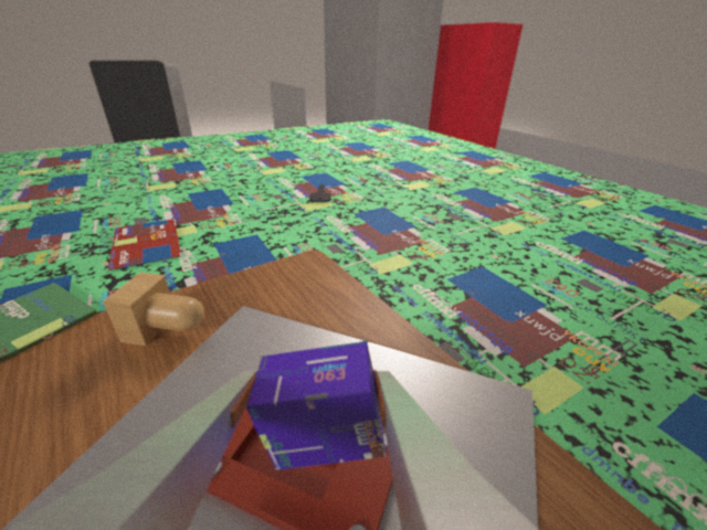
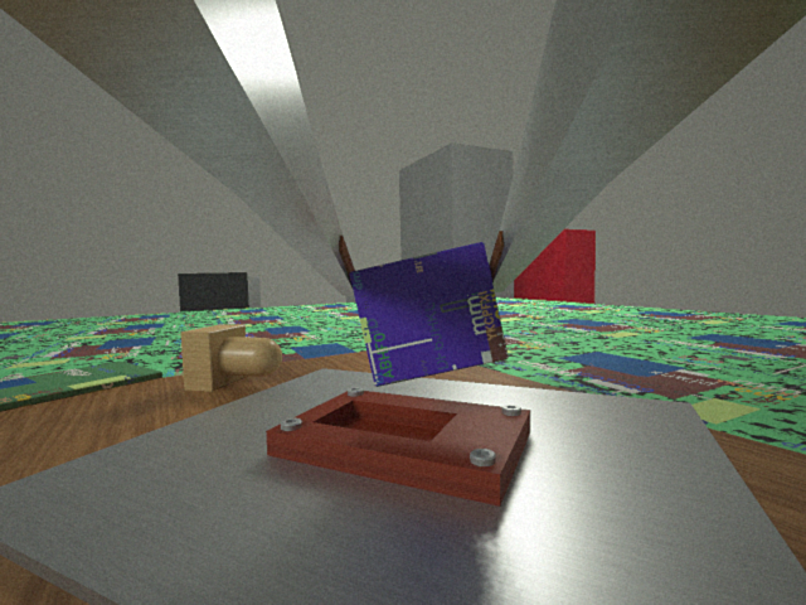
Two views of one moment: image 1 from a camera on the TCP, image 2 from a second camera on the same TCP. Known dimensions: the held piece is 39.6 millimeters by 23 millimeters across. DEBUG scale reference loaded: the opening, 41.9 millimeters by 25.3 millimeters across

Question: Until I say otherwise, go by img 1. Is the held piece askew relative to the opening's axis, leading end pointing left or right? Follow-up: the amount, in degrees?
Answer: 11 deg right
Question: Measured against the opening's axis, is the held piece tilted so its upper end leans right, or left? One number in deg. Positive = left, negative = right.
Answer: 11
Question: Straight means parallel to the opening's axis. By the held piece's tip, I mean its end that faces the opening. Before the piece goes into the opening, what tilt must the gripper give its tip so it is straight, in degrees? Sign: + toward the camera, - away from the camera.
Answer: -4°
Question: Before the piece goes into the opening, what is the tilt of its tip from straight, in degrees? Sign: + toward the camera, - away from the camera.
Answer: +4°
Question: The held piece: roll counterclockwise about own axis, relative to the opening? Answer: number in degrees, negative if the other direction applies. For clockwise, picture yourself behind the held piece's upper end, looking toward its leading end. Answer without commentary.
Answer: 23
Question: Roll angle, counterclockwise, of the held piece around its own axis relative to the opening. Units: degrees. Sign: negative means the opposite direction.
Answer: 23
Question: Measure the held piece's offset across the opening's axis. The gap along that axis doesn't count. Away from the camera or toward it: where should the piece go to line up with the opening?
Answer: Away from it
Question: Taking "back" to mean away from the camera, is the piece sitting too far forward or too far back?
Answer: too far forward
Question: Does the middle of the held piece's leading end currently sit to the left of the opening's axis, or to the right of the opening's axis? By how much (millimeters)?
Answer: 17.0 mm right
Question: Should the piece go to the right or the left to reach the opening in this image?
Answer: The left
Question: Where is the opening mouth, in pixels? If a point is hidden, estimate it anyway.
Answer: (290, 449)
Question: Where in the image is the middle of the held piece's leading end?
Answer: (332, 434)
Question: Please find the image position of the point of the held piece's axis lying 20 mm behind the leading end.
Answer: (320, 400)
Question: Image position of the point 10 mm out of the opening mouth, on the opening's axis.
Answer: (288, 435)
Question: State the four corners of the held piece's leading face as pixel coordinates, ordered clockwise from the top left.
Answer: (287, 416), (379, 404), (384, 456), (278, 469)
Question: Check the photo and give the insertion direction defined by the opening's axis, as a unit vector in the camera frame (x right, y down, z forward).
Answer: [-0.02, 0.85, 0.52]
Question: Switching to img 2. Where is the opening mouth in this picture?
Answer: (386, 417)
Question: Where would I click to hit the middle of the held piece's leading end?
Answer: (439, 366)
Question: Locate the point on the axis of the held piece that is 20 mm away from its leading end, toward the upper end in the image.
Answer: (426, 304)
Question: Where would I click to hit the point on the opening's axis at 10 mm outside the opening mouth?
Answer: (385, 388)
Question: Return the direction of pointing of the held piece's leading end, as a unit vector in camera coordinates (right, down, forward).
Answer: [0.22, 0.98, 0.03]
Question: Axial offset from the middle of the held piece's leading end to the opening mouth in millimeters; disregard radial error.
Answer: 18.6 mm
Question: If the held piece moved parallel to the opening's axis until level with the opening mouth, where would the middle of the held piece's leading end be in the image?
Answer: (440, 423)
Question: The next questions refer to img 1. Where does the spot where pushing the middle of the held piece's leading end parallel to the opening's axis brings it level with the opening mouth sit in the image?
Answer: (332, 462)
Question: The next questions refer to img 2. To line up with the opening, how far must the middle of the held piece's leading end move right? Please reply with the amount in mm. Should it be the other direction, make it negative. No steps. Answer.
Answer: -18.0
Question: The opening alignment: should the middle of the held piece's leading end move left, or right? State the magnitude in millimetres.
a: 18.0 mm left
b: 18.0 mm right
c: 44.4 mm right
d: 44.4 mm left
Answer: a
